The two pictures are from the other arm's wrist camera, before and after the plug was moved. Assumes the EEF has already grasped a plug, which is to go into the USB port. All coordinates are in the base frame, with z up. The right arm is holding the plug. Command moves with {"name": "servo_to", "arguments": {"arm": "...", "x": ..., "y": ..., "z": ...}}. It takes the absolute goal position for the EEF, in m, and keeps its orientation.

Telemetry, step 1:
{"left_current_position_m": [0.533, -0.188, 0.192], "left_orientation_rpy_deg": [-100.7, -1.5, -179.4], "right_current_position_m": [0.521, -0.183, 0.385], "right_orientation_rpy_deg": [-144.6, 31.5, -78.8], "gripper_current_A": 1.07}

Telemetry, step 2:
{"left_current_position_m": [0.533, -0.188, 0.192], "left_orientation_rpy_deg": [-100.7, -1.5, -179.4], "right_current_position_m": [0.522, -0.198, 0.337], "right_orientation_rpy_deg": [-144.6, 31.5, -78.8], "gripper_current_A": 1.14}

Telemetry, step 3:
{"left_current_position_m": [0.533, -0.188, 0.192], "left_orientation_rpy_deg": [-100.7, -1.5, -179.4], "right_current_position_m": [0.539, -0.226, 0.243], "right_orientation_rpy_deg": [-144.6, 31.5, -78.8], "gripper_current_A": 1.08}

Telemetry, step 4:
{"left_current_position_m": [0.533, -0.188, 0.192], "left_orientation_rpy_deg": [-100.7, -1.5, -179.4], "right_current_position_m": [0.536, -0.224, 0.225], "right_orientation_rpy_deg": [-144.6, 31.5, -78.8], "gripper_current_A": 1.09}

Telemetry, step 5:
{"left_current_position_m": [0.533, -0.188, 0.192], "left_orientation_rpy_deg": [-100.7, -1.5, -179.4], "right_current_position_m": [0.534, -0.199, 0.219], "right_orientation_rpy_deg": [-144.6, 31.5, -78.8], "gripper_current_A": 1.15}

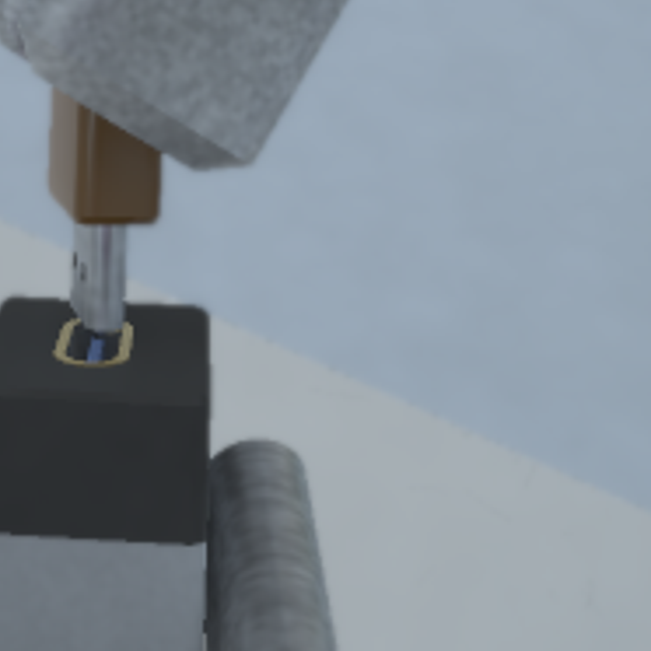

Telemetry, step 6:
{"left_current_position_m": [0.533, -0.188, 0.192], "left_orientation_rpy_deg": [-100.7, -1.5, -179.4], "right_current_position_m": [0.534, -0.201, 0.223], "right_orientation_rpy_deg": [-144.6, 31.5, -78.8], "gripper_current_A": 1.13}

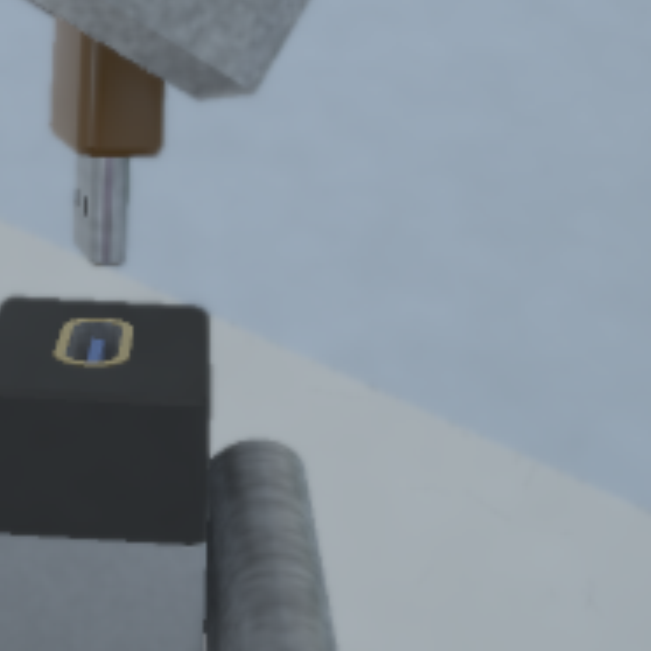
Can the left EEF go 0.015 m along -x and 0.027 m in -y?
{"name": "servo_to", "arguments": {"arm": "left", "x": 0.518, "y": -0.215, "z": 0.192}}
